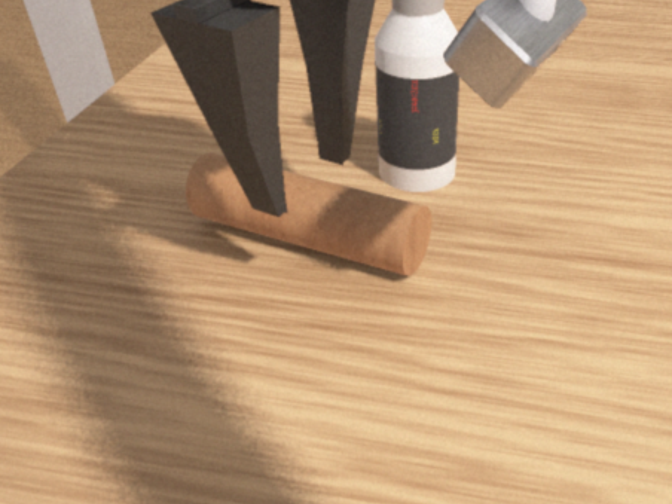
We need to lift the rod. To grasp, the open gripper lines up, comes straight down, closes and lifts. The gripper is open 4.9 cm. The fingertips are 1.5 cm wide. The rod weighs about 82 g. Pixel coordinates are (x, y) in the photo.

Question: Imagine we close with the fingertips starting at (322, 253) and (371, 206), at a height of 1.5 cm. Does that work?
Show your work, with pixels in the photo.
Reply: Way in: clear.
The fingers overlap it by 2.2 cm from their tips.
Width at the pads: 3.7 cm
Once gripped, the pads press on it head-on.
Weight: about 82 g
Center of mass: (307, 211), 2.5 cm horizontally from the middle of where it's gripped
The pads can hold that.
Answer: Yes
